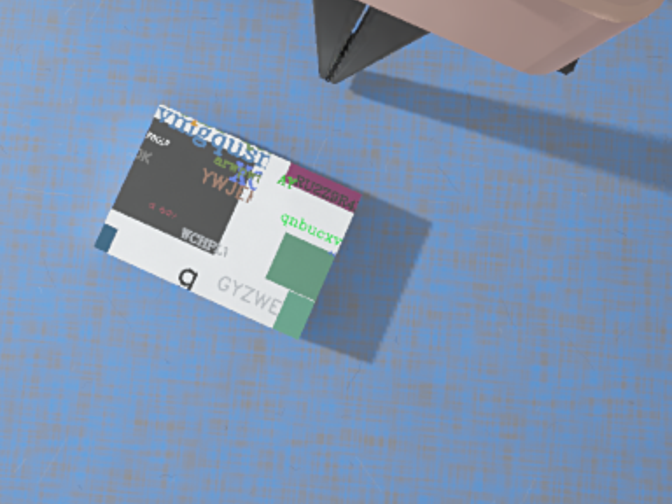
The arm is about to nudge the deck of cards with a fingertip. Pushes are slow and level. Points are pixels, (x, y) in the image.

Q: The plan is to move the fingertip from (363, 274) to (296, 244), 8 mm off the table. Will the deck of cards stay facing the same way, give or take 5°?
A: Yes.
